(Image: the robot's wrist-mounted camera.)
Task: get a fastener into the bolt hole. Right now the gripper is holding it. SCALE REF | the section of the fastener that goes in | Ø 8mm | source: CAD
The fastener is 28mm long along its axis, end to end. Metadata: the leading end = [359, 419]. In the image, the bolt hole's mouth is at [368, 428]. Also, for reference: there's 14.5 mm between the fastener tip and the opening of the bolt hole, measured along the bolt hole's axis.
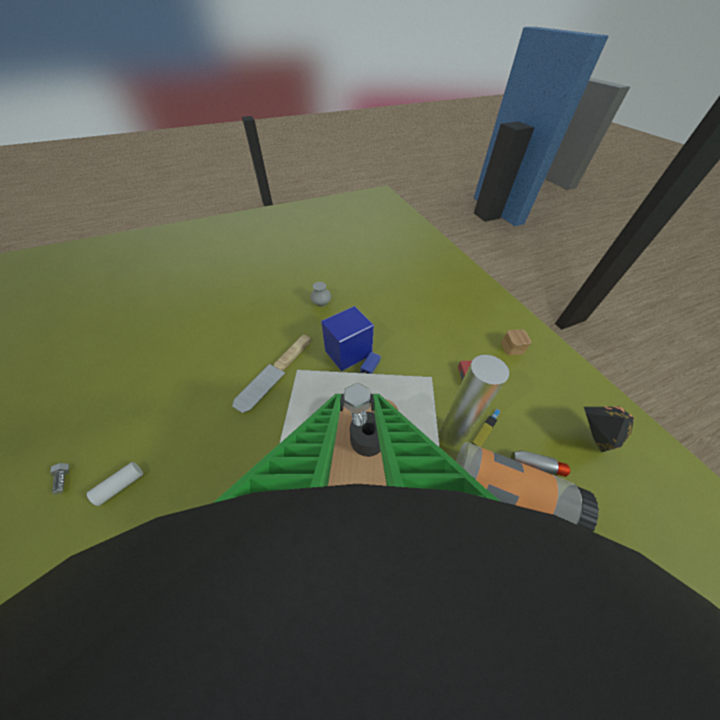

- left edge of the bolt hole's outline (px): [361, 428]
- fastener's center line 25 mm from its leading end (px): [357, 397]
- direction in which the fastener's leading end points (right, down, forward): [0.04, 0.58, 0.81]
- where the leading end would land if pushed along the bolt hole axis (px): [359, 430]
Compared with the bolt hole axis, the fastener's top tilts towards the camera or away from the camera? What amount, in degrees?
towards, 2.9°
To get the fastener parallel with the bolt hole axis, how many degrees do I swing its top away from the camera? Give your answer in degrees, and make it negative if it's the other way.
2.9
